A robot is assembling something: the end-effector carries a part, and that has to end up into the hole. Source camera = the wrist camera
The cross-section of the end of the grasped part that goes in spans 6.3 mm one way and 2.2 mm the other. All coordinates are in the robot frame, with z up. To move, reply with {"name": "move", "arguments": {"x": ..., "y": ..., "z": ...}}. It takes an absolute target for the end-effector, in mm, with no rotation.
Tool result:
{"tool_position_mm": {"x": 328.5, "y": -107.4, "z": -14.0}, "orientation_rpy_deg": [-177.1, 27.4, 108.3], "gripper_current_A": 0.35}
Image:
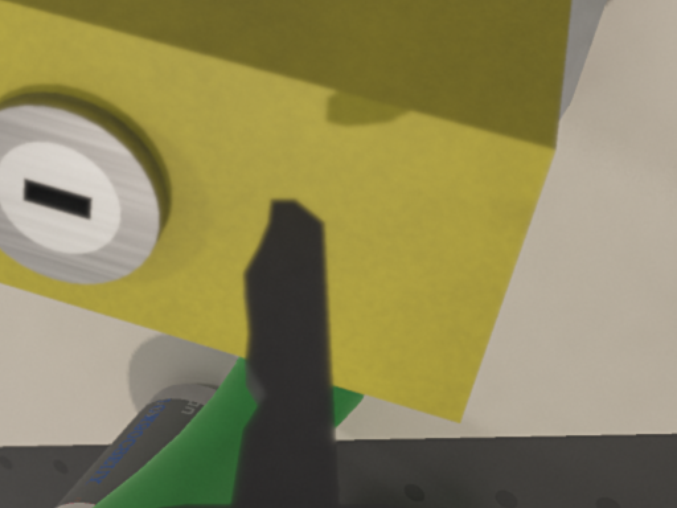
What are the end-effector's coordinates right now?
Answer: {"x": 328.5, "y": -107.4, "z": -14.0}
